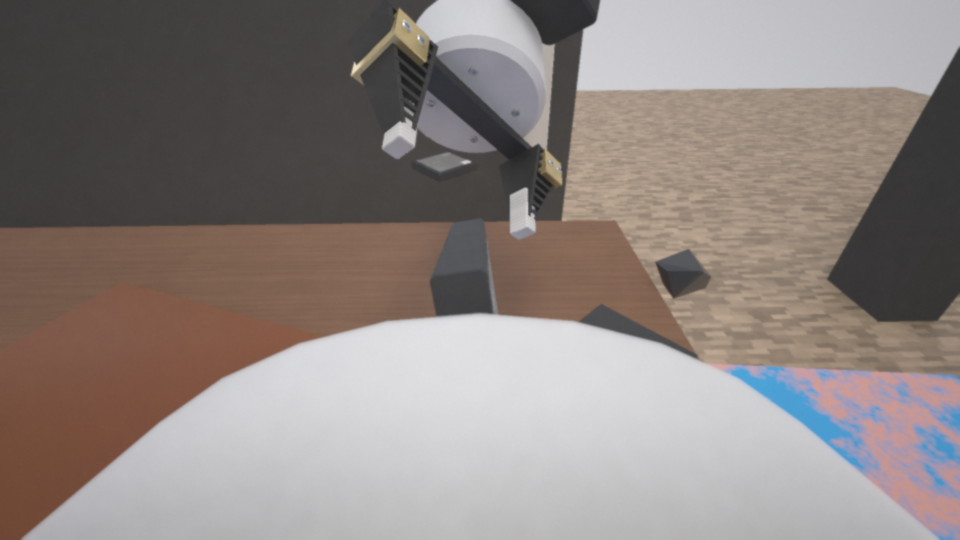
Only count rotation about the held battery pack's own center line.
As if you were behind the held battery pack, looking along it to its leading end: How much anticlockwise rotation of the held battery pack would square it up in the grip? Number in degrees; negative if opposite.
-9
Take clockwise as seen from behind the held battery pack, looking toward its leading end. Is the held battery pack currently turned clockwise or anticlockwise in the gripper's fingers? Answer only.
anticlockwise
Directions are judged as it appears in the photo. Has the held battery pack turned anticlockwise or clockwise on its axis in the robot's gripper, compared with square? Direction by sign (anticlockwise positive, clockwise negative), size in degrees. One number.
9
